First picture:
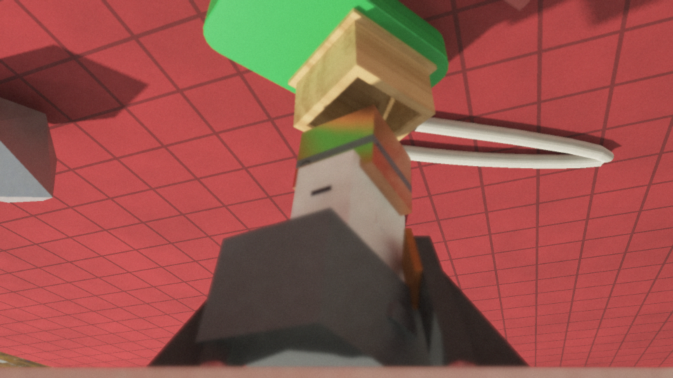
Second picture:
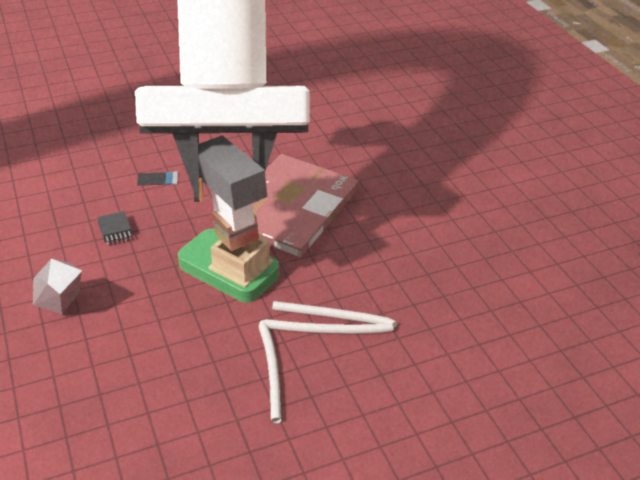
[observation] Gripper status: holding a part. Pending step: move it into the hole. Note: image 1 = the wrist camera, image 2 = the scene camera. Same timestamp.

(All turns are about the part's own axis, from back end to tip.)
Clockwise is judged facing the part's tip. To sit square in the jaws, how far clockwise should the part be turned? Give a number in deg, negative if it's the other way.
-30.9
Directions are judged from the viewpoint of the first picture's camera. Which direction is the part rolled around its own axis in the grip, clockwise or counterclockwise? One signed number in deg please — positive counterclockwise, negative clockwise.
30.9
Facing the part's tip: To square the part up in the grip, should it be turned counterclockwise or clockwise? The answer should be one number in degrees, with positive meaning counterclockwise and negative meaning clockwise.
30.9
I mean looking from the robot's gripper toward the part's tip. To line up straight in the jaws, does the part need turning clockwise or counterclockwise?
clockwise
